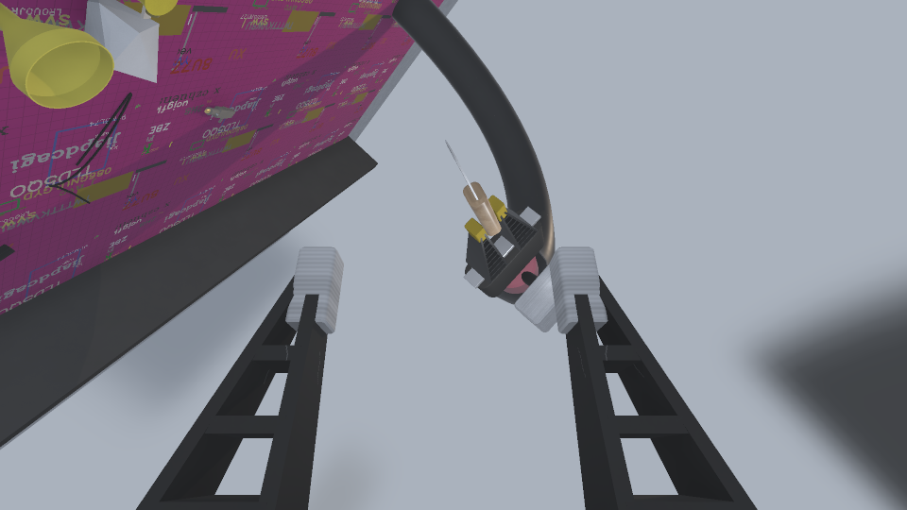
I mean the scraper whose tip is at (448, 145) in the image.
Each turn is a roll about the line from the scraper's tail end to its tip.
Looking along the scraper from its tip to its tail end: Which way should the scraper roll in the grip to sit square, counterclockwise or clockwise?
counterclockwise

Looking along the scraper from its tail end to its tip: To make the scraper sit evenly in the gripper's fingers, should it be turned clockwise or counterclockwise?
clockwise

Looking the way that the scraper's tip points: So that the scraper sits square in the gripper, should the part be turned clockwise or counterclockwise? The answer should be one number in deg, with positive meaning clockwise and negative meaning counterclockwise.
20

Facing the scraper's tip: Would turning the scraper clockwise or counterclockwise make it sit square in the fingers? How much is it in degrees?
20° counterclockwise
